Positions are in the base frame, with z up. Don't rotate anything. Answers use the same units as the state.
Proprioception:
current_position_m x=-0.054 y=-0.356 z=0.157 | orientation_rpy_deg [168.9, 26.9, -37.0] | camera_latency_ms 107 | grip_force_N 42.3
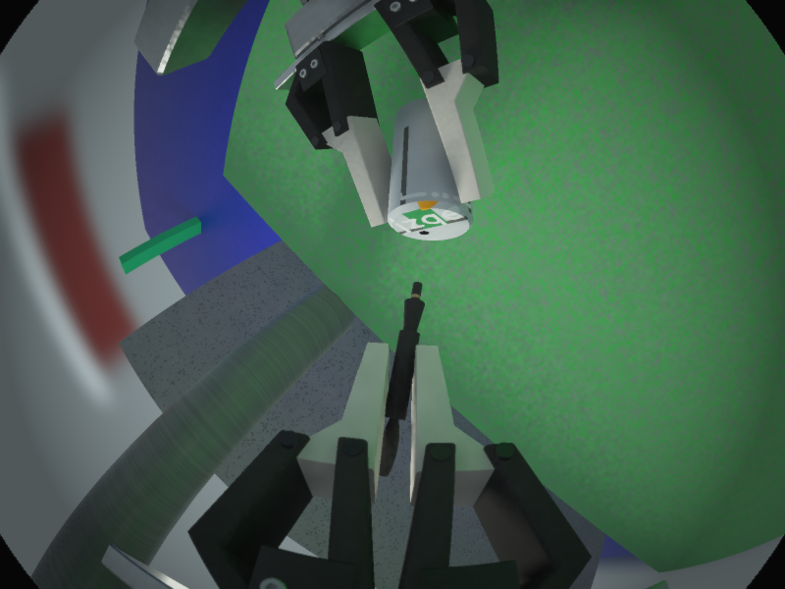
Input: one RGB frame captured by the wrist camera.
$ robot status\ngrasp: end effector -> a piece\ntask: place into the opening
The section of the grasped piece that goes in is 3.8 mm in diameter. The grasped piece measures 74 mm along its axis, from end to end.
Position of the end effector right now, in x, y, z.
x=-0.054 y=-0.356 z=0.157

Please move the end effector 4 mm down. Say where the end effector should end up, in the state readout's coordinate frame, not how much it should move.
x=-0.054 y=-0.356 z=0.153
